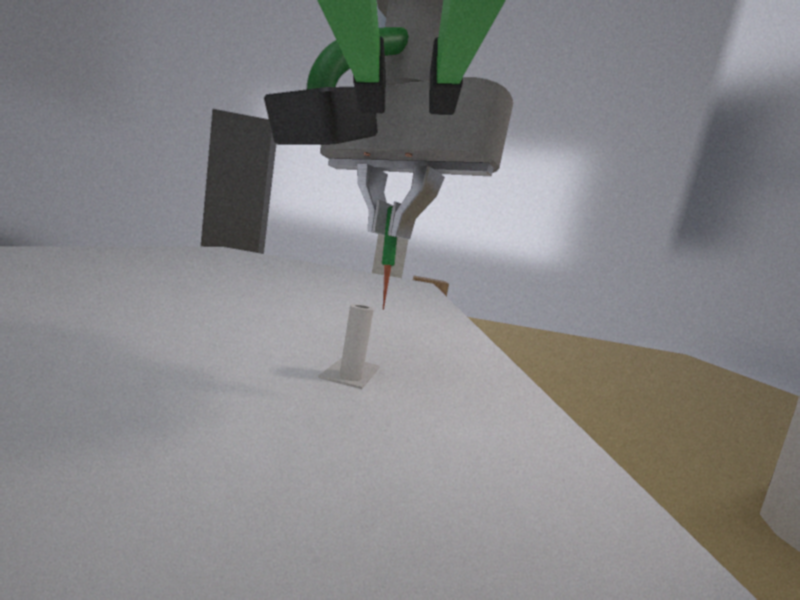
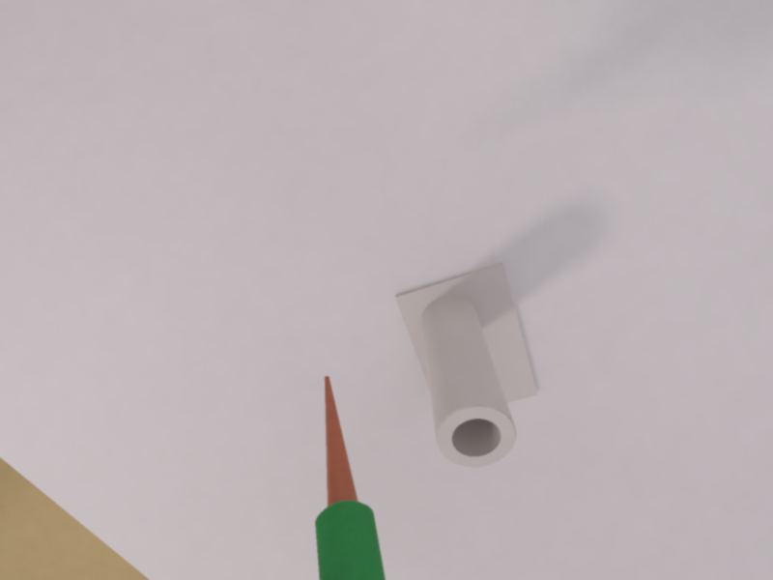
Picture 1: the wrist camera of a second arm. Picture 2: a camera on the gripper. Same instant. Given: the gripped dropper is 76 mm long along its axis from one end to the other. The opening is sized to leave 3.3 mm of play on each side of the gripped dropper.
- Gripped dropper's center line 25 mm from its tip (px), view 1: [386, 275]
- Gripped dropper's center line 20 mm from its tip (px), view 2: [336, 452]
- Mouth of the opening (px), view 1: [362, 306]
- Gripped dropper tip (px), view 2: [326, 377]
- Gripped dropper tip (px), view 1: [383, 309]
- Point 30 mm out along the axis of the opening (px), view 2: [500, 541]
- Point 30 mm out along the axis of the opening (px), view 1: [367, 271]
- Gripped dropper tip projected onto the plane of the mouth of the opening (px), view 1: [381, 319]
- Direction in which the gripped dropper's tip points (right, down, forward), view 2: [-0.17, -0.57, 0.80]
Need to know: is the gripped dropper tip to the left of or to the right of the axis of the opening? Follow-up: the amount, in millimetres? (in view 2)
34 mm left
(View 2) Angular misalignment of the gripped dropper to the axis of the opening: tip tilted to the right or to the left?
Left
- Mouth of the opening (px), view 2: [476, 438]
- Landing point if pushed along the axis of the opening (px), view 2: [330, 358]
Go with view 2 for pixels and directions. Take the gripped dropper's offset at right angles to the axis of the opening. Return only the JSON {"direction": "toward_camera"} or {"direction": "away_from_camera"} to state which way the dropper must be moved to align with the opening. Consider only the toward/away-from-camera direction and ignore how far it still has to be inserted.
{"direction": "away_from_camera"}
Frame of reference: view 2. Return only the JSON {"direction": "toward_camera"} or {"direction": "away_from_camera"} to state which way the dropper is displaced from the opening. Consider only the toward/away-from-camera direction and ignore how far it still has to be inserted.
{"direction": "toward_camera"}
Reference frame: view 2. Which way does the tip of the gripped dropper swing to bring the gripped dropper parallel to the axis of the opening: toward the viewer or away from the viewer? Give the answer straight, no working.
Away
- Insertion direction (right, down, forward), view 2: [0.01, -0.44, 0.90]
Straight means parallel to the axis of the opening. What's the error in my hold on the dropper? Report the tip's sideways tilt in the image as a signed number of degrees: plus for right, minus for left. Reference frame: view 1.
3°
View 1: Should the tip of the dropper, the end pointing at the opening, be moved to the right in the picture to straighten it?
No
